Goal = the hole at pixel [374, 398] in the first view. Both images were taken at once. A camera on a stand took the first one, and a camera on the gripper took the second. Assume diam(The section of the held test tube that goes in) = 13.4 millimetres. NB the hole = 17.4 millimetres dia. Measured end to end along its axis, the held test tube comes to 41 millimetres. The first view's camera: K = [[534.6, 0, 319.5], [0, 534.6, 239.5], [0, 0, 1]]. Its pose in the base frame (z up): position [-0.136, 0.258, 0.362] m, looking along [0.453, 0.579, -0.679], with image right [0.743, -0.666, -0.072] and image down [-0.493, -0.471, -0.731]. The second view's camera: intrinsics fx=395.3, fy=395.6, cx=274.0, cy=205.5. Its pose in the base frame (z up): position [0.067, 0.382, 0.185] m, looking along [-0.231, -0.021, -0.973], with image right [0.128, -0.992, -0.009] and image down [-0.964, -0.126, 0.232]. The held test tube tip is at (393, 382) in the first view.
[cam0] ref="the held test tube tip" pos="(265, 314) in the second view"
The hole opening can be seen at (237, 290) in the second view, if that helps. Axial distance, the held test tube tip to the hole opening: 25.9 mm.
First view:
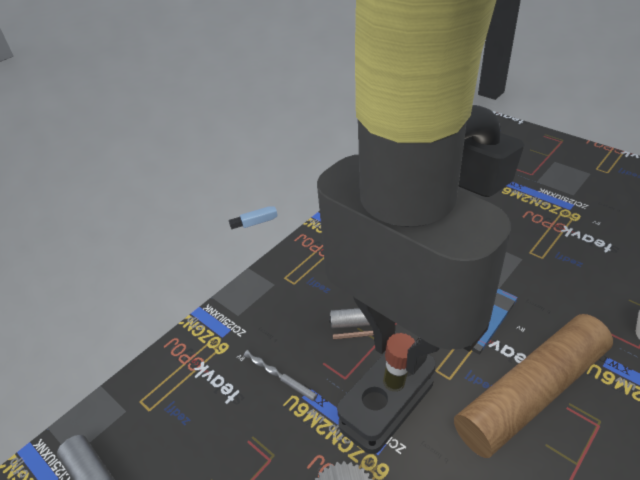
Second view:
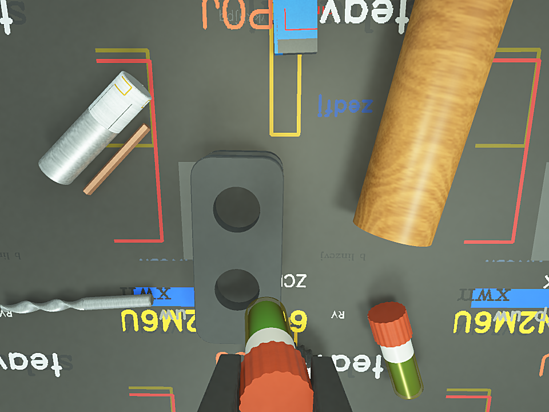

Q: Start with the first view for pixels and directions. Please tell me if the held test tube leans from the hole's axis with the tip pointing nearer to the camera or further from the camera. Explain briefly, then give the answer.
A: Tip at (393, 382)
30 mm back along its center line: (399, 356)
If it were straight, that would be at (395, 354)
The difference has a component of 1.7 px nearer to the camera
At about 1.45 px/mm, that's 1.7 / 1.45 = 1.2 mm
Its tail end leans asin(1.2 / 30) = 2° that way, so its tip points further from the camera
Answer: Further

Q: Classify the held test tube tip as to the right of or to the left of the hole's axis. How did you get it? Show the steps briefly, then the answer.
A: Tip at (393, 382), hole at (374, 398)
Gap along the axis ≈ 25.9 mm
Pushed straight in, it lands at (393, 404)
Its miss has a component of 18.3 px to the right
Scale that way ≈ 1.54 px/mm
Offset = 18.3 / 1.54 = 11.9 mm
Answer: Right

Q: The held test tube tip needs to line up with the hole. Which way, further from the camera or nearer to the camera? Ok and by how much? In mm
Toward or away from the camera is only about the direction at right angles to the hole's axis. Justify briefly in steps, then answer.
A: The first view: tip at (393, 382), hole at (374, 398)
The second view: tip at (265, 314), hole at (237, 290)
Let g be the gap along the axis, d the offset away from the first view's camera, and s the offset to the right in the first view
s ≈ 11.9 mm
In the first view it looks 9.7 mm out along the axis: 0.51 g + 0.86 d - 0.03 s = 9.7
In the second view it looks 5.6 mm out along the axis: 0.44 g - 0.6 d - 0.67 s = 5.6
Solving: g = 25.9 mm, d = -3.6 mm
Answer: Further, 3.6 mm

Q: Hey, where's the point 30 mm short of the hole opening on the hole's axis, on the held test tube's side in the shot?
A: (374, 372)

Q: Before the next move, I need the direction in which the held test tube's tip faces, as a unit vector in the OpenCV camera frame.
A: [-0.01, 0.70, 0.71]

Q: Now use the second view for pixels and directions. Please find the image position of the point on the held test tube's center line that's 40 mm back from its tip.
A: (276, 401)

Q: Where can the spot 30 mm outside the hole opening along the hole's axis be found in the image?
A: (227, 332)

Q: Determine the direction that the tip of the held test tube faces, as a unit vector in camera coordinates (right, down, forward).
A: [-0.09, -0.21, 0.97]

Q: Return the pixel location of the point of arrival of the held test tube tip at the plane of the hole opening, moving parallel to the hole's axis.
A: (267, 281)

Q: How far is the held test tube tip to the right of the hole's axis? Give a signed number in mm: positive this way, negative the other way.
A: 11.1

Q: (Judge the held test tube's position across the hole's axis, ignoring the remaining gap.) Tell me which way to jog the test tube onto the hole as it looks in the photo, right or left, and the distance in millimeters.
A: Left, 11.1 millimeters
